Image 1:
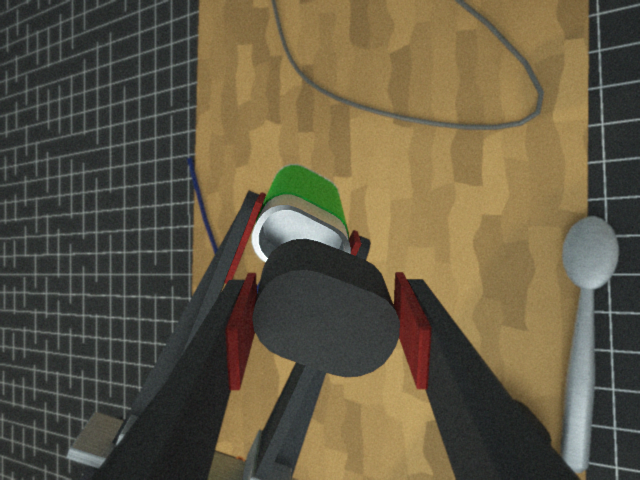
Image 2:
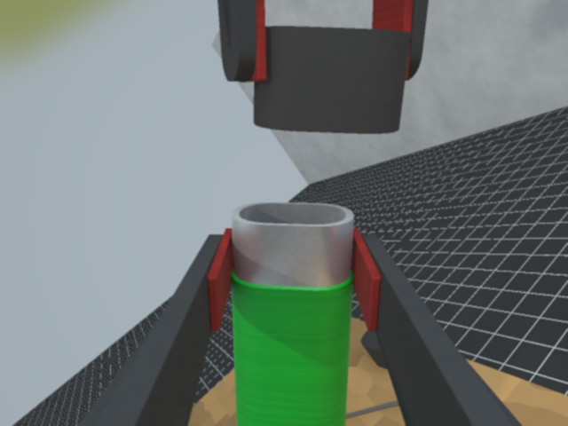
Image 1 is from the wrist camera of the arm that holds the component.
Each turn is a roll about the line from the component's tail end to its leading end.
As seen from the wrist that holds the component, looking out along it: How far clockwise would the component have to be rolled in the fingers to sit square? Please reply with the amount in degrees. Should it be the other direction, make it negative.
-23.1
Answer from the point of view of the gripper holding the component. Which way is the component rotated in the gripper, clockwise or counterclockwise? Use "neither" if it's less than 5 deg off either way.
clockwise
